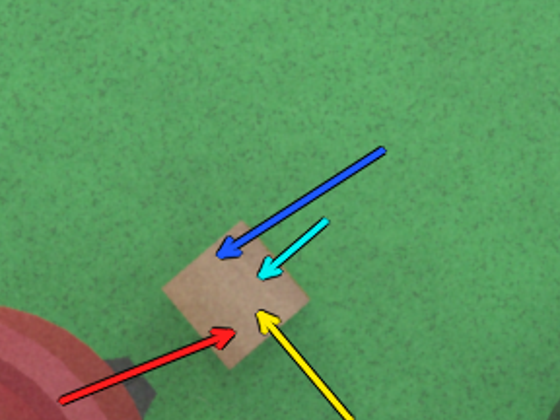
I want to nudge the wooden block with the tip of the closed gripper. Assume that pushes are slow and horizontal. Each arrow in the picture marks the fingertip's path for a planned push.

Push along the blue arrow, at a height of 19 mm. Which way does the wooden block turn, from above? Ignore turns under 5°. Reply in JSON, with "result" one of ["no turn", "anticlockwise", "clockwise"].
{"result": "anticlockwise"}
